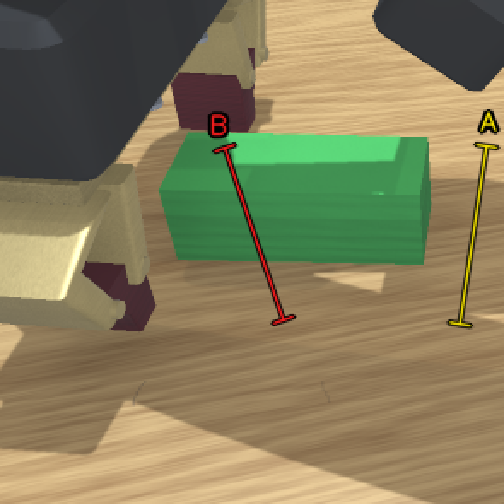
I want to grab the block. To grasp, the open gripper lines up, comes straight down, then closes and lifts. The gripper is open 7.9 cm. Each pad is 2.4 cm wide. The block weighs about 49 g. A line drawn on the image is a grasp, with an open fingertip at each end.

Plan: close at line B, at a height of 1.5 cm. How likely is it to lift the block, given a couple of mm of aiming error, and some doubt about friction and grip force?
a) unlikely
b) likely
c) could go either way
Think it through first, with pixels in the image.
Open fingertips: [224, 148] and [283, 320]
Way in: clear.
The fingers overlap it by 1.2 cm from their tips.
Width at the pads: 3.2 cm
Once gripped, the pads press on it head-on.
Weight: about 49 g
Center of mass: [304, 197], 1.9 cm horizontally from the middle of where it's gripped
The pads can hold that.
Answer: b
